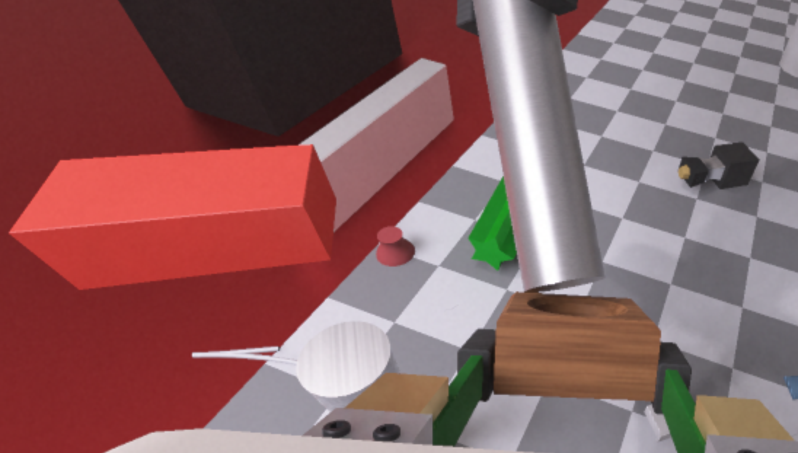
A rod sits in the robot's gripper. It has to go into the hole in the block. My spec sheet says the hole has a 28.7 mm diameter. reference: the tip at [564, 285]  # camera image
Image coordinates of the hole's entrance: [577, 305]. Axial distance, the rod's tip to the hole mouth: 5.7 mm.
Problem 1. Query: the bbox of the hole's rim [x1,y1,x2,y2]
[533, 297, 621, 315]

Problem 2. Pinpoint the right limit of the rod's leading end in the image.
[604, 277]

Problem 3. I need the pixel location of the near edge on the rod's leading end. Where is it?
[561, 281]

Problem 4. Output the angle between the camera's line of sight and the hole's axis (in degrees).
79 degrees

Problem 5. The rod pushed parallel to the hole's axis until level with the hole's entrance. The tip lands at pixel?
[563, 301]

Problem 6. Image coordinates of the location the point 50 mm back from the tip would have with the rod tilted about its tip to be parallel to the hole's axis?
[574, 128]

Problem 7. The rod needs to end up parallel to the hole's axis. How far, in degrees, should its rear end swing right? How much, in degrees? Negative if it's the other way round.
14

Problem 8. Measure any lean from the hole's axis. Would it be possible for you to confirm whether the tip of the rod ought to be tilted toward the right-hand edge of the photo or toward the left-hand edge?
It ought to be tilted toward the left-hand edge.

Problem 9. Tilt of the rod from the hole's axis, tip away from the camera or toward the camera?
Toward

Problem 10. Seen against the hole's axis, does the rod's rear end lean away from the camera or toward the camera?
Away

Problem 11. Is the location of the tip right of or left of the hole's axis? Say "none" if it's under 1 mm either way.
Left

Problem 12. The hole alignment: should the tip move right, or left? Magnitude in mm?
Right, 4.7 mm

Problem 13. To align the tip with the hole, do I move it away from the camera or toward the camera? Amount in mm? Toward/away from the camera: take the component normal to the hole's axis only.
Unclear from this view: probably between 12.0 mm toward and 1.0 mm toward. A closer look or another angle would help.
